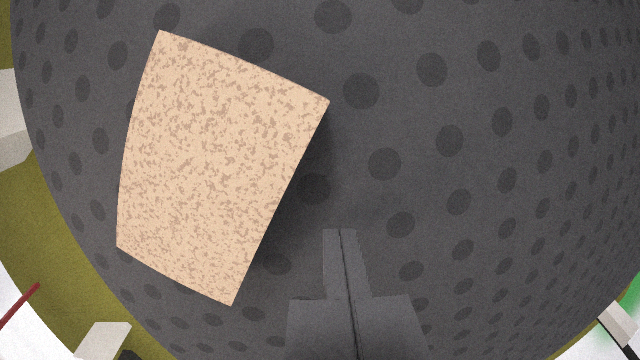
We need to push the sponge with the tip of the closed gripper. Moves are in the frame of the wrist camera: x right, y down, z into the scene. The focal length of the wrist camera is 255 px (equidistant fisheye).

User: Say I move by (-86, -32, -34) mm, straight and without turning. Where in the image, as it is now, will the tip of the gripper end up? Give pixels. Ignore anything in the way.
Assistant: (129, 167)

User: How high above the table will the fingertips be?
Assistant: 31 mm

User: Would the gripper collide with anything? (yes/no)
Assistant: yes
